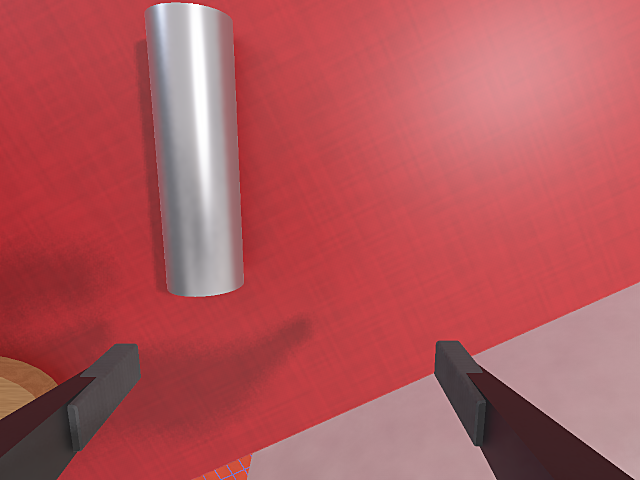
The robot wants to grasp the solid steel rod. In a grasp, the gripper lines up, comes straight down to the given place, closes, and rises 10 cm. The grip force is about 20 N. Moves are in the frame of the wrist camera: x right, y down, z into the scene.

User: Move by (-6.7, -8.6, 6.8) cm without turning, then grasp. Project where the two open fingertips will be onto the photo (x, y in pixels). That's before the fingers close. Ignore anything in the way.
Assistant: (70, 153) and (267, 152)

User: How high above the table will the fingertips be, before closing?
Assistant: 1.2 cm

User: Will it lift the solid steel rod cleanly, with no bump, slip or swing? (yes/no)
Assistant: yes
